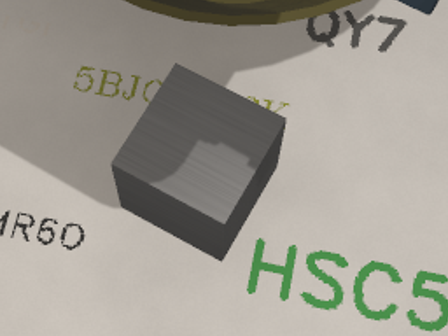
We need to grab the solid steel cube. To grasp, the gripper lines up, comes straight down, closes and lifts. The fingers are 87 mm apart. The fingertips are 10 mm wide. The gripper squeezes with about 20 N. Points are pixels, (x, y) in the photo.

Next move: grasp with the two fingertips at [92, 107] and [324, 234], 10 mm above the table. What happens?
It's held firmly, and lifts cleanly.
